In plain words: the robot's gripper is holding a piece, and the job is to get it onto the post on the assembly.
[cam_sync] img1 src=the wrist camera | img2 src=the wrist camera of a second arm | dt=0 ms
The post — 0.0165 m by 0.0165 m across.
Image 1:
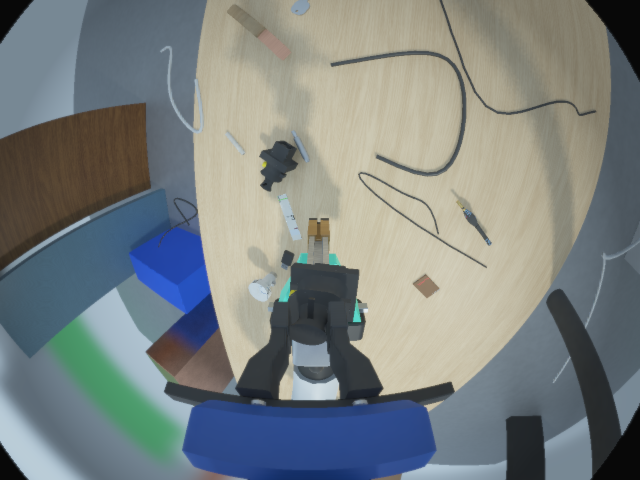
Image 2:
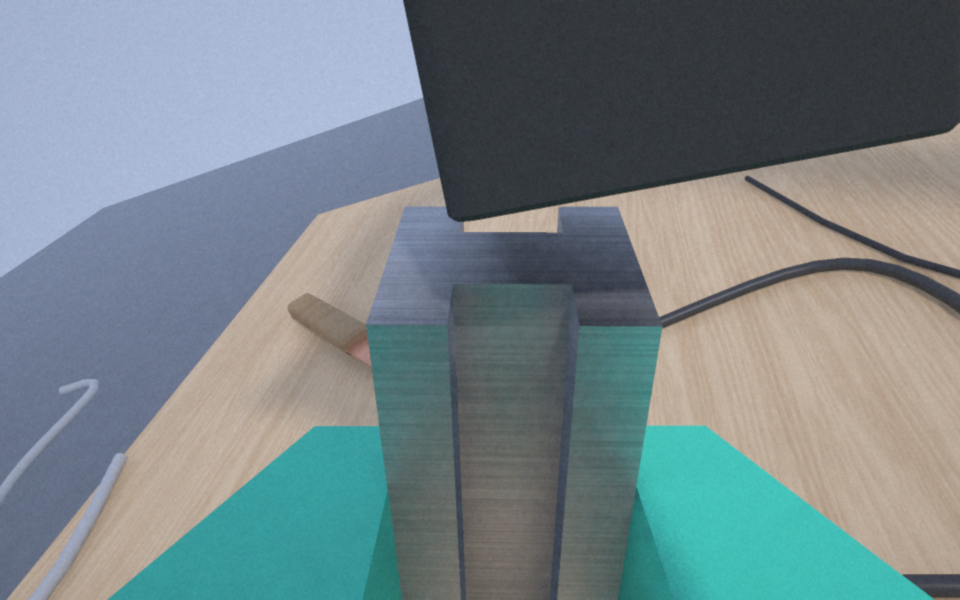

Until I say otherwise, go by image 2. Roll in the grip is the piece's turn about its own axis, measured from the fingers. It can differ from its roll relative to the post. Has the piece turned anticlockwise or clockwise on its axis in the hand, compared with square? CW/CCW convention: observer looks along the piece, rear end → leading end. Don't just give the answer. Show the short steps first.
Across its leading end, its midline runs from (465, 196) to (845, 124)
Square in the fingers, that would run from (465, 197) to (841, 124)
So it's rolled about 2° clockwise
So: clockwise
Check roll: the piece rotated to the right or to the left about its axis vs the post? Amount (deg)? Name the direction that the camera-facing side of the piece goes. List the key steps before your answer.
Across its leading end, its midline runs from (465, 196) to (845, 124)
Matched to the post, that would run from (465, 196) to (845, 124)
So it's rolled about 0°
So: 0 degrees
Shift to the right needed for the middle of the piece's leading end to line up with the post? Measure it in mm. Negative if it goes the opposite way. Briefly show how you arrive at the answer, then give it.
Leading end at (649, 161), post at (511, 256)
Gap along the axis ≈ 6.4 mm
Pushed straight on, it lands at (637, 253)
Its miss has a component of 125.4 px to the right
Scale that way ≈ 15.17 px/mm
Offset = 125.4 / 15.17 = 8.3 mm
So: -8.3
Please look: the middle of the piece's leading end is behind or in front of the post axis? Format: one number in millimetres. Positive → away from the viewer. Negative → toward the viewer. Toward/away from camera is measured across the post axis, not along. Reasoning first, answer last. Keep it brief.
Image 2: leading end at (649, 161), post at (511, 256)
Image 1: leading end at (329, 279), post at (317, 274)
Let g be the gap along the axis, d the offset away from image 2's camera, and s the offset to the right in image 2
s ≈ 8.3 mm
In image 2 it looks 5.9 mm out along the axis: 0.88 g + 0.46 d - 0.05 s = 5.9
In image 1 it looks 3.5 mm out along the axis: 0.6 g - 0.79 d + 0.1 s = 3.5
Solving: g = 6.4 mm, d = 1.5 mm
So: 1.5
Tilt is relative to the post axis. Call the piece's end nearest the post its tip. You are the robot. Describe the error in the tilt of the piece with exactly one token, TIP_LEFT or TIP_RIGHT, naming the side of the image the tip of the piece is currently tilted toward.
TIP_RIGHT
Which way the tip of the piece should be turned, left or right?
It should be turned to the left.
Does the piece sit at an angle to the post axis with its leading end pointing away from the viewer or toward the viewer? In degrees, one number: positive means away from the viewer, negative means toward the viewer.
-14
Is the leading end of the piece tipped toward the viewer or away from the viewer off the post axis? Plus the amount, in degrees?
14 degrees toward
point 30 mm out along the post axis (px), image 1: (317, 301)
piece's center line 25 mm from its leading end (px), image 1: (323, 293)
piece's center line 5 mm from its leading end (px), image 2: (639, 77)
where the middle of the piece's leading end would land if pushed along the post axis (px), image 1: (329, 273)
